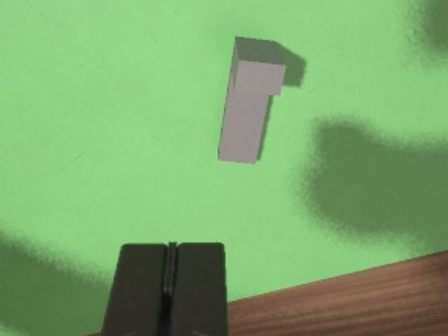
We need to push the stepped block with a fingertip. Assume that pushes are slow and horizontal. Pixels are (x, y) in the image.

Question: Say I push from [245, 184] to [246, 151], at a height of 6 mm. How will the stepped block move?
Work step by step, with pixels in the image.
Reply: In the image, it goes mostly up.
The center of mass is at [249, 90]. Projected to the push's height, it's at [249, 85].
The push's line passes through the center of mass.
Pushing up, through the center of mass, slides it with almost no turn.
Answer: It slides along with almost no turn.
